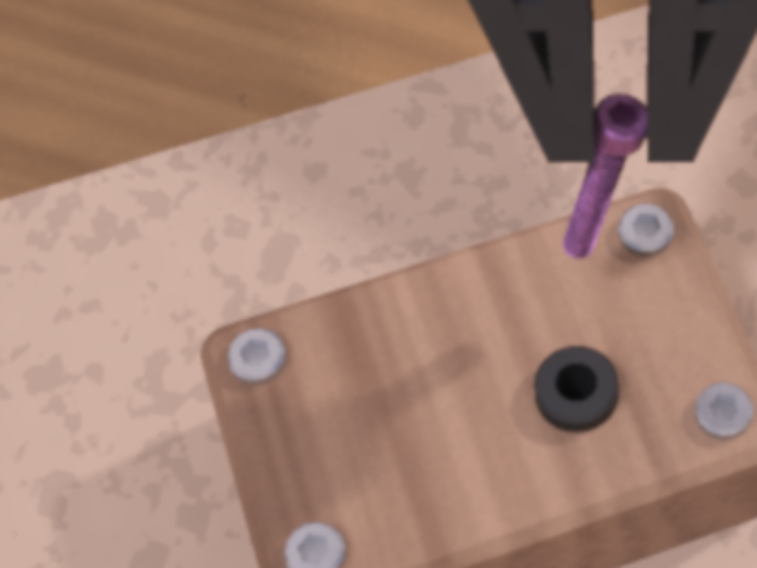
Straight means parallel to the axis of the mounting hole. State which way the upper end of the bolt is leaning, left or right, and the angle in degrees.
Right, 11 degrees
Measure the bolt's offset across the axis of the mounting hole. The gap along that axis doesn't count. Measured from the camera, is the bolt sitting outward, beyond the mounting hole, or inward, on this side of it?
Outward
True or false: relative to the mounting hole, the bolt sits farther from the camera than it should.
True
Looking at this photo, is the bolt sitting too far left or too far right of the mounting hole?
It's sitting too far right.
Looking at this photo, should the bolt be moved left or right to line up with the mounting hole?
It should be moved left.
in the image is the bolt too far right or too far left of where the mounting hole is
too far right
